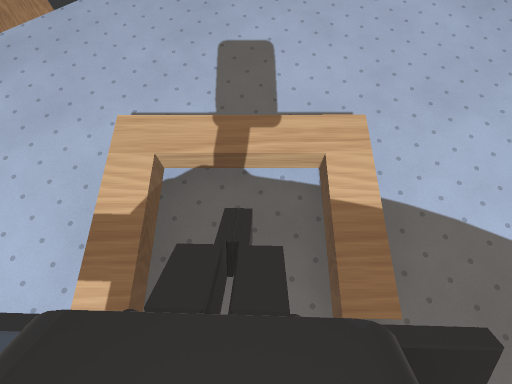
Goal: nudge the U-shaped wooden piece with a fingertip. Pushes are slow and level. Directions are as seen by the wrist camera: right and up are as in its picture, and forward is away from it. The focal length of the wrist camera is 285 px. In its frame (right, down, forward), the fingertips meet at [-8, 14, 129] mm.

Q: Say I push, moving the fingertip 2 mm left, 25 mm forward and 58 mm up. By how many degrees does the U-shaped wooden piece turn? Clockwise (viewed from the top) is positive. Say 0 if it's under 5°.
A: 0
